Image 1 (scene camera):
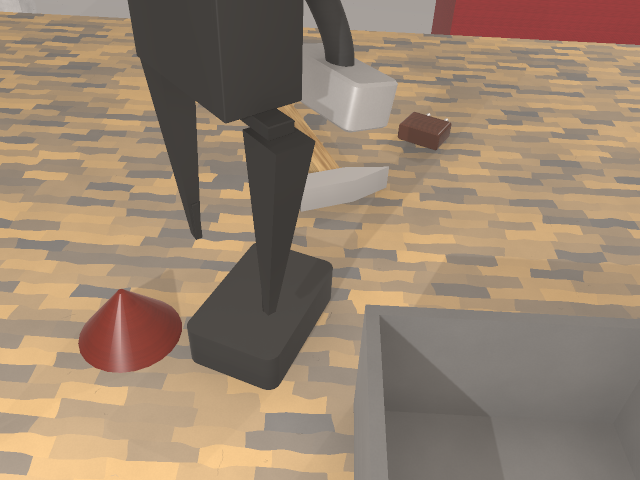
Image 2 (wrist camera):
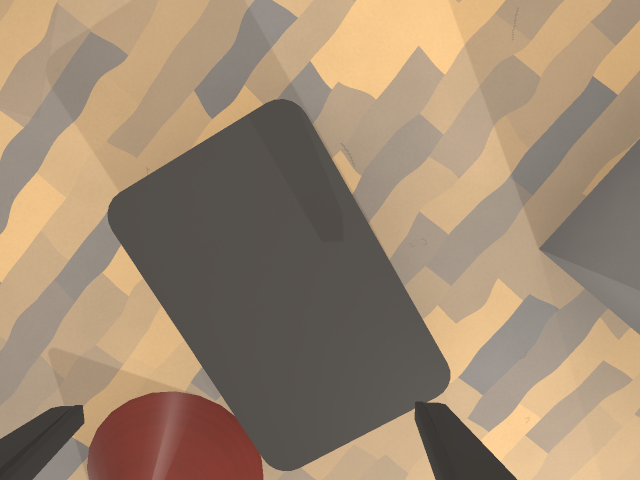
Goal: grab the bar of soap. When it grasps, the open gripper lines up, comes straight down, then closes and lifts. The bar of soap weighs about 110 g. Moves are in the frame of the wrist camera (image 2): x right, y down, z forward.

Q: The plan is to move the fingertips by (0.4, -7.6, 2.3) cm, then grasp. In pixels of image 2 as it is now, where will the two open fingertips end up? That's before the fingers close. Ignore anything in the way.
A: (142, 97) and (409, 92)

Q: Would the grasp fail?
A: Yes

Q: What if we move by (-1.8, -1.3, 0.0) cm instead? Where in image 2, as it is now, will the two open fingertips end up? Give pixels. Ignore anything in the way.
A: (3, 351) and (332, 348)

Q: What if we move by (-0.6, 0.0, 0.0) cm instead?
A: (58, 413) and (387, 410)

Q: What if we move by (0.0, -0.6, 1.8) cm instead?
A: (121, 362) and (399, 359)

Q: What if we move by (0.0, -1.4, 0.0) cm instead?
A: (84, 350) and (414, 346)

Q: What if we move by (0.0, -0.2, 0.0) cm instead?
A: (84, 401) and (414, 398)

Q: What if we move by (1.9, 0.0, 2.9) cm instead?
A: (205, 374) and (461, 371)
